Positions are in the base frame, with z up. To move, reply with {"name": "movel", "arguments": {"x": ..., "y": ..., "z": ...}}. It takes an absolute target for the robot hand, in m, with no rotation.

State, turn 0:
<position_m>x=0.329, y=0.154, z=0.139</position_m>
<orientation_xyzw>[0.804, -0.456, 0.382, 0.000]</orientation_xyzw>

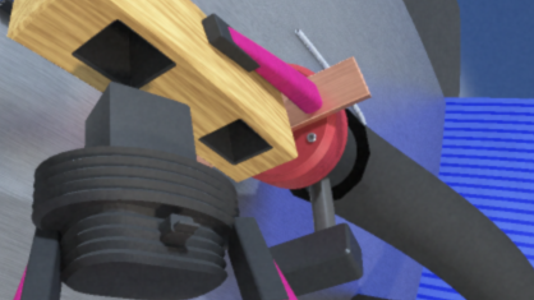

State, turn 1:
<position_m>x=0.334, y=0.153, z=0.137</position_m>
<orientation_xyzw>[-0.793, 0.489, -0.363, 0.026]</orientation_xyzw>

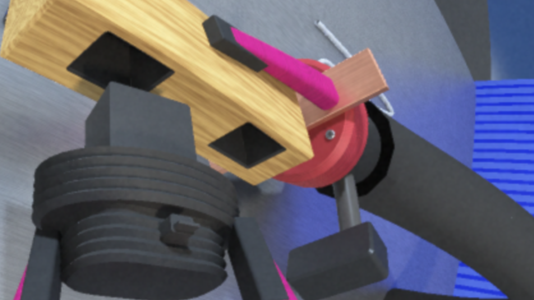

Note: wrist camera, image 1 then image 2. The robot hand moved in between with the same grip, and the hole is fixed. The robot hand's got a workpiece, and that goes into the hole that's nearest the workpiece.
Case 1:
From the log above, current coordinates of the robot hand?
x=0.334, y=0.153, z=0.137

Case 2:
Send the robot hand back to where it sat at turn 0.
{"name": "movel", "arguments": {"x": 0.329, "y": 0.154, "z": 0.139}}
